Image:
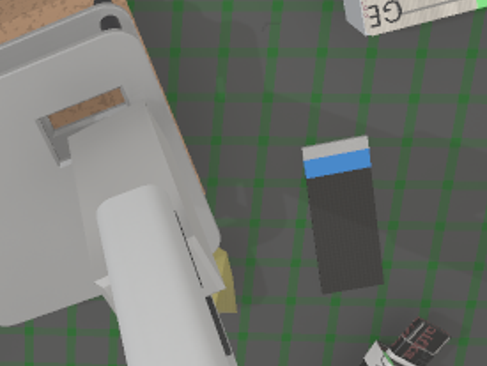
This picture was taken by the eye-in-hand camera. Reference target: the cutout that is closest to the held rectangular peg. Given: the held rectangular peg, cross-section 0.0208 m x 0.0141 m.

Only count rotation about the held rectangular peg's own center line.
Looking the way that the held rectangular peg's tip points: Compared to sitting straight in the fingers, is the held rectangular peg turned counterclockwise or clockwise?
counterclockwise
